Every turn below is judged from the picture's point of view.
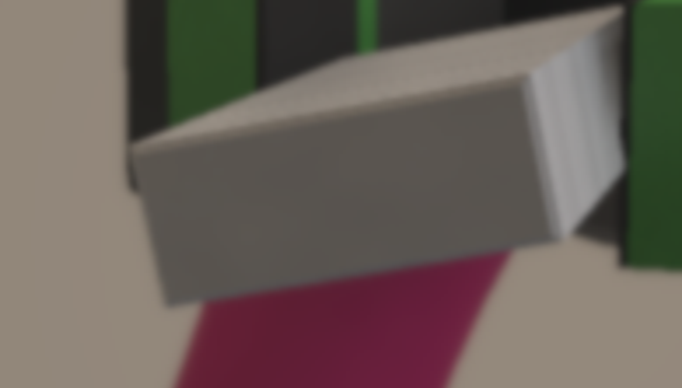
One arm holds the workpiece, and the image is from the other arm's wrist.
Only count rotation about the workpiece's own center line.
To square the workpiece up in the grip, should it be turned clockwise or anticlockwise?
clockwise
